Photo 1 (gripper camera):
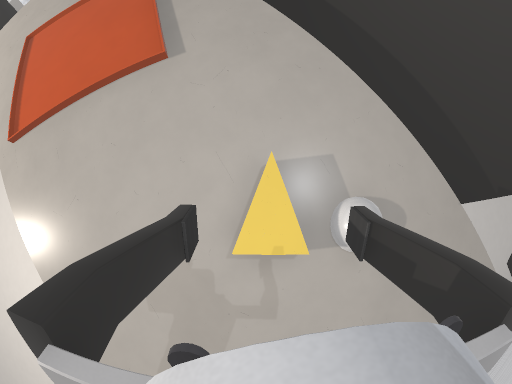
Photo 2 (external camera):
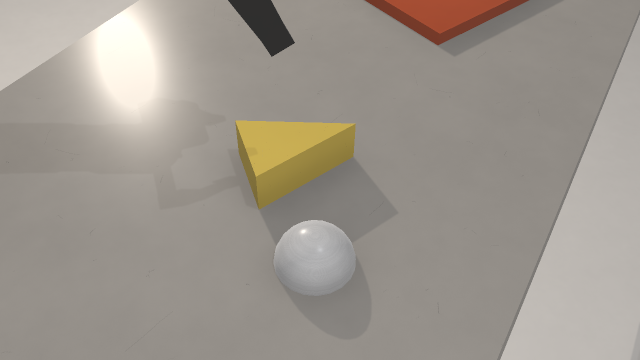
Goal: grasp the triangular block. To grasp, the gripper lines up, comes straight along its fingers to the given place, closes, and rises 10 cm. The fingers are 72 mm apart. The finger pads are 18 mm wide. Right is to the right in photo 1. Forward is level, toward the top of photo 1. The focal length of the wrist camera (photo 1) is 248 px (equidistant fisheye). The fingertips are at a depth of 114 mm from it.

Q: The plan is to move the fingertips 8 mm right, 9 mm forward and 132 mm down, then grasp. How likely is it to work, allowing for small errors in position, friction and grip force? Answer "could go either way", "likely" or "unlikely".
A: likely

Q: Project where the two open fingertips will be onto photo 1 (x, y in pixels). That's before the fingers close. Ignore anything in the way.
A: [234, 217] and [306, 217]
